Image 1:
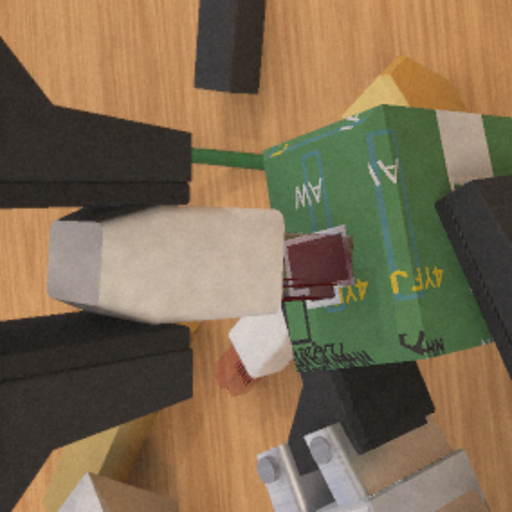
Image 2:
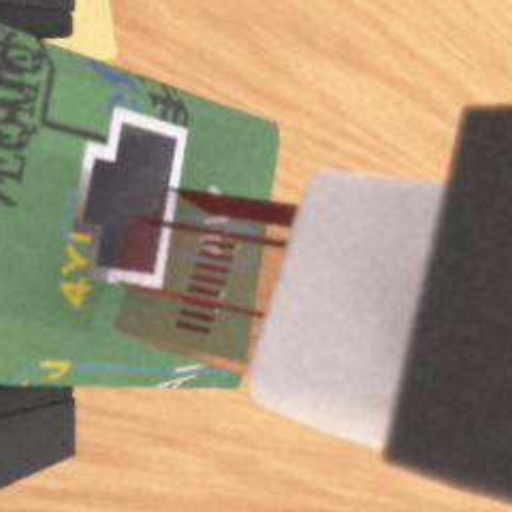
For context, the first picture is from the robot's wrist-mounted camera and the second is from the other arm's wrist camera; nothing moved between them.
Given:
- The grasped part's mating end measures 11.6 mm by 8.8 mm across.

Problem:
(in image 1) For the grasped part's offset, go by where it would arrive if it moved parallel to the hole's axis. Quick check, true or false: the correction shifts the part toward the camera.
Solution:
False

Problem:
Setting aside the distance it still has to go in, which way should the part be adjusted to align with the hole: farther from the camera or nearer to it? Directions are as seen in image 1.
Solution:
Farther

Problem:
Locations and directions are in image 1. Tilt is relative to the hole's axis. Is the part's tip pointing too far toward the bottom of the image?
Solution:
Yes

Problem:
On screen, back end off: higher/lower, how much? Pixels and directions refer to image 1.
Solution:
Higher, 3.1°

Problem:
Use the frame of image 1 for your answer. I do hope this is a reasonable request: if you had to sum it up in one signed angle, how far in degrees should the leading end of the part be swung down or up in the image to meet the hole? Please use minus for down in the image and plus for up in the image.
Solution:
+3.1°

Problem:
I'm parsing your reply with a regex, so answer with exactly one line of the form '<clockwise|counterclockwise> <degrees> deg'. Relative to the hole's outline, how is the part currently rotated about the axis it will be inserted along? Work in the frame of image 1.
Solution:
clockwise 12.7 deg
